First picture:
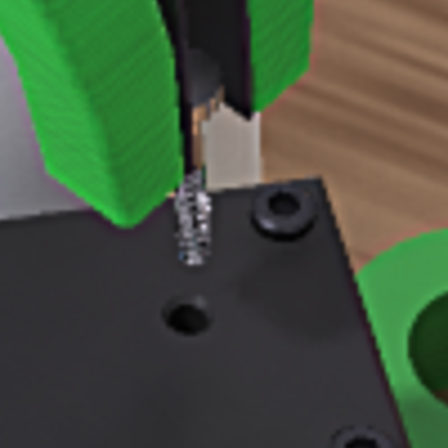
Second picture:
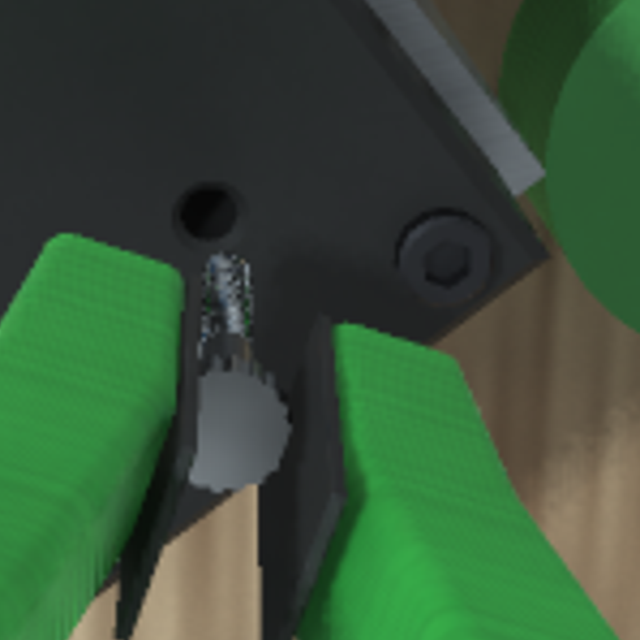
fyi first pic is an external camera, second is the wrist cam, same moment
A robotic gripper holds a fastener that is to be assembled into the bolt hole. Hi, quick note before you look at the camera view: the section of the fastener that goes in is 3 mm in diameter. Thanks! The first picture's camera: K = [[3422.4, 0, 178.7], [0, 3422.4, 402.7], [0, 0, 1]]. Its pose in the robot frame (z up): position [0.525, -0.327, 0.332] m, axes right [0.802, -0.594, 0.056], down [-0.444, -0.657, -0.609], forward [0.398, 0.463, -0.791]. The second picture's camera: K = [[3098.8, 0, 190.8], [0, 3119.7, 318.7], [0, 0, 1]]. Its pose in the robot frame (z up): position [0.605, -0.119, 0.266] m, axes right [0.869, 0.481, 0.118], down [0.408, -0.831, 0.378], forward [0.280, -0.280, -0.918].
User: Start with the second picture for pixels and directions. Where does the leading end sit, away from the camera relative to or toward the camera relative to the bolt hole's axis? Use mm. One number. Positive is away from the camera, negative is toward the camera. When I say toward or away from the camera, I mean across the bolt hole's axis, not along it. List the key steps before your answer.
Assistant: The second picture: leading end at (226, 274), bolt hole at (210, 217)
The first picture: leading end at (195, 252), bolt hole at (188, 314)
Let g be the gap along the axis, d the offset away from the second picture's camera, and s the offset to the right in the second picture
s ≈ -0.2 mm
In the second picture it looks 3.6 mm out along the axis: 0.37 g + 0.93 d = 3.6
In the first picture it looks 5.8 mm out along the axis: 0.63 g - 0.03 d + 0.77 s = 5.8
Solving: g = 9.5 mm, d = 0.1 mm
So: 0.1

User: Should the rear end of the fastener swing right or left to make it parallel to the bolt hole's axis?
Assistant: Right

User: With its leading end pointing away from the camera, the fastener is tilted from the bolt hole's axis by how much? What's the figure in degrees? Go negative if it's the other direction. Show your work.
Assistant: Leading end at (226, 274)
20 mm back along its center line: (225, 387)
If it were straight, that would be at (272, 403)
The difference has a component of 29.4 px toward the camera
At about 16.17 px/mm, that's 29.4 / 16.17 = 1.8 mm
Its rear end leans asin(1.8 / 20) = 5° that way, so its leading end points away from the camera
So: 5
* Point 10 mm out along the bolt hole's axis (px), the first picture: (194, 247)
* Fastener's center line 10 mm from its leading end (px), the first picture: (190, 190)
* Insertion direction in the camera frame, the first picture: [-0.06, 0.61, 0.79]
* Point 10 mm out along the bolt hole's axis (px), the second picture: (230, 274)
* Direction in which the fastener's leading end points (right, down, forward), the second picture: [0.01, -0.33, 0.94]
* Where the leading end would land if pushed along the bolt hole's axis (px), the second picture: (207, 220)
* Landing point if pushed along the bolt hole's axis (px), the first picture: (189, 316)
